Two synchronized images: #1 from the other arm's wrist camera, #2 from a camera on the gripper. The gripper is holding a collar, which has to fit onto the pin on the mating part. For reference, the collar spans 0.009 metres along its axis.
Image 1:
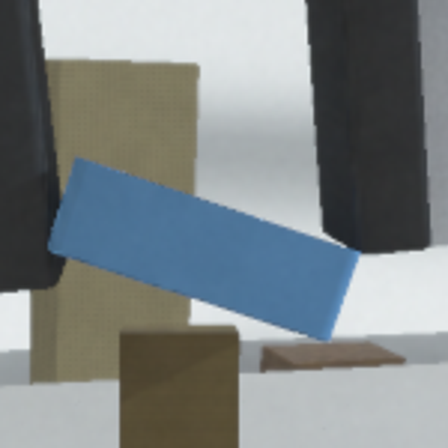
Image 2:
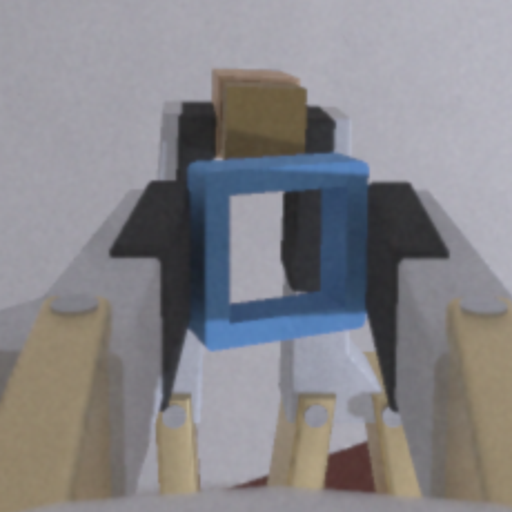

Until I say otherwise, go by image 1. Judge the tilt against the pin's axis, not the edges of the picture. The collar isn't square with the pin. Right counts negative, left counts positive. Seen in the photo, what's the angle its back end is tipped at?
-18°
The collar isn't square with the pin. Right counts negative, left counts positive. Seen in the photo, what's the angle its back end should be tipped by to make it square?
18°
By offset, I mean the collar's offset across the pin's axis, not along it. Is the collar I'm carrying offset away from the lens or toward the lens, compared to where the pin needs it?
It's offset toward the lens.
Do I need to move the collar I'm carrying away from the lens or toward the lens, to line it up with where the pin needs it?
I need to move it away from the lens.
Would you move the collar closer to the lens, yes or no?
No
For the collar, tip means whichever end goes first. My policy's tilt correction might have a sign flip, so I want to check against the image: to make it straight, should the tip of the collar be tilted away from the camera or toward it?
The tip should be tilted toward the camera.
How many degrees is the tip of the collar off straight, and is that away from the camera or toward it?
2°, away from the camera
